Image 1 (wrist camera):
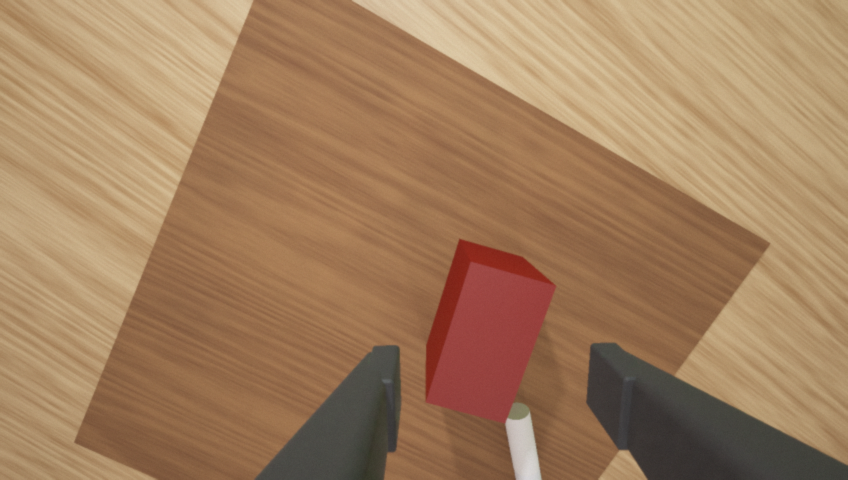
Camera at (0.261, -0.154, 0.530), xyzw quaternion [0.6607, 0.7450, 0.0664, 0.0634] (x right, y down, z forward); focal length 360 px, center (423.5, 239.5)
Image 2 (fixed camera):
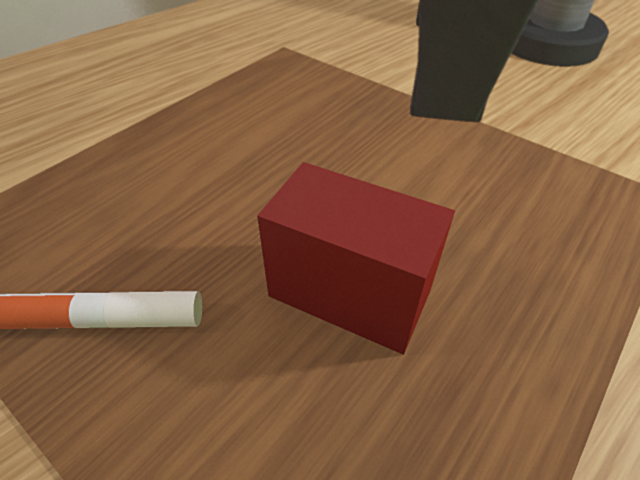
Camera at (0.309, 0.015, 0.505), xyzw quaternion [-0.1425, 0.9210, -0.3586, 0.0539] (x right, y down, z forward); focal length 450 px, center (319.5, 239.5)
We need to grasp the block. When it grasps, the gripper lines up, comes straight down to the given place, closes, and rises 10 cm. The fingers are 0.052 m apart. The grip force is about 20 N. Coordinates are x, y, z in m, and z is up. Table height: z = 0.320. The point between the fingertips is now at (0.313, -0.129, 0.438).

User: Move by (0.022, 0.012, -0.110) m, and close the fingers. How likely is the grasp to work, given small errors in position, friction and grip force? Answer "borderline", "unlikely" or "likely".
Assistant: likely
